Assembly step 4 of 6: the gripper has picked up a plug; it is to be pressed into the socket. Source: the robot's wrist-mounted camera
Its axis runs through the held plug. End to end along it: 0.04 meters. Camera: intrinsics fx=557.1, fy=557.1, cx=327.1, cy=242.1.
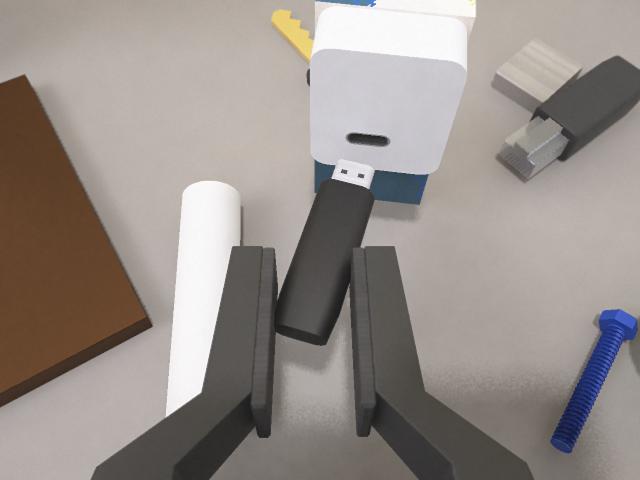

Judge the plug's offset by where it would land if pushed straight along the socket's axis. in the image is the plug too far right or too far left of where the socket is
too far left
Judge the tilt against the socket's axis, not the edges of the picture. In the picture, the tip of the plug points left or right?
right
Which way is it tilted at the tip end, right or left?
right
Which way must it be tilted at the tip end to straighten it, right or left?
left
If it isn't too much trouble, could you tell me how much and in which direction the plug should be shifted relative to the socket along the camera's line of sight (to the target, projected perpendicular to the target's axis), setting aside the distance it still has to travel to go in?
2 mm toward the camera
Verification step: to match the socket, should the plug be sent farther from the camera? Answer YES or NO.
NO
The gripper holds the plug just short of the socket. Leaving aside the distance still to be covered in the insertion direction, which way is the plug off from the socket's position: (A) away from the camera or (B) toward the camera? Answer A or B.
A
